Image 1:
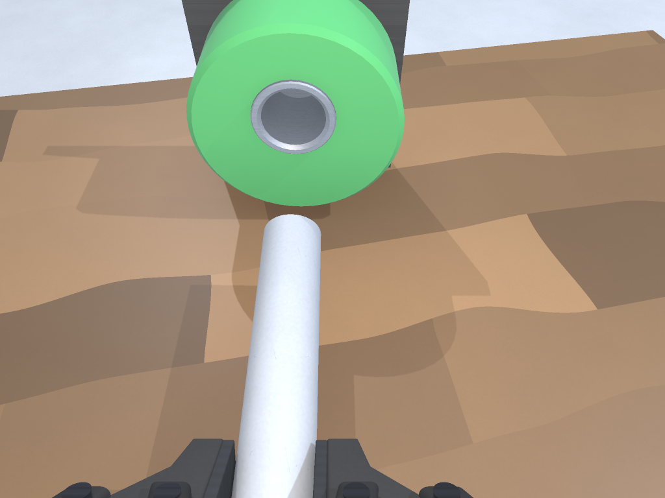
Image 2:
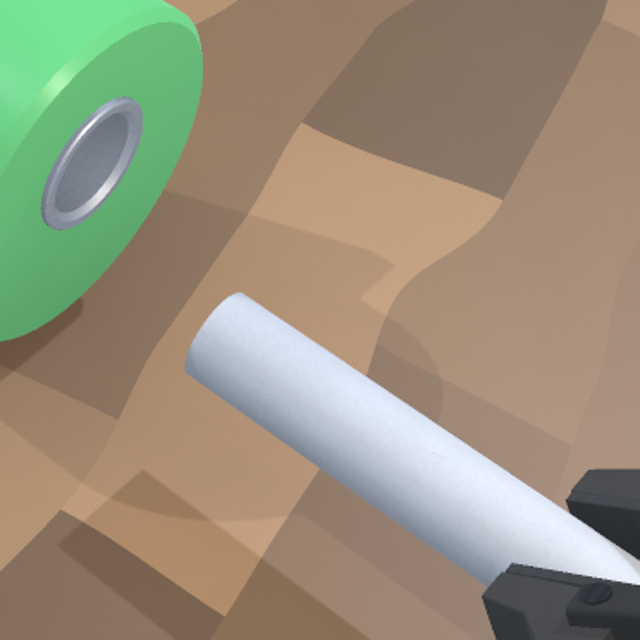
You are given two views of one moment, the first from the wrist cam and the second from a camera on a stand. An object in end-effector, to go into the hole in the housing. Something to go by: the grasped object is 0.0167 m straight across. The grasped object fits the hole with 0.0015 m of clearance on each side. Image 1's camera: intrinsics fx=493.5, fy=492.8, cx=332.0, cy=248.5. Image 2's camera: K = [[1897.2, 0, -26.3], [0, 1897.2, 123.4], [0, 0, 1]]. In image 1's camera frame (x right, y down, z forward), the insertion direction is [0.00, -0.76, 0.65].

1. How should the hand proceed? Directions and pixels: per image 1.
Shift the object 2.4 mm to the left and 18.5 mm nearer to the camera. Then push it straight in.
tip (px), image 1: [292, 234]
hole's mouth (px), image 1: [293, 120]
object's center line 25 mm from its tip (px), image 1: [287, 305]
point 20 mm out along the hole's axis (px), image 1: [289, 163]
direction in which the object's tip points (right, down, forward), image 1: [0.00, -0.76, 0.65]
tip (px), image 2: [215, 333]
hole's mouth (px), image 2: [96, 166]
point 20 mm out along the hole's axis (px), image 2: [188, 228]
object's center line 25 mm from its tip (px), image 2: [335, 417]
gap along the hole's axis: 29.5 mm
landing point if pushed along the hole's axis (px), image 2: [82, 242]
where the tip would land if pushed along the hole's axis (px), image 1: [297, 168]

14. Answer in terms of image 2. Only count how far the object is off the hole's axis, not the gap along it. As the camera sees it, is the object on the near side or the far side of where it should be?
the far side

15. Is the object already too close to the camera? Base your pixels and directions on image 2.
No
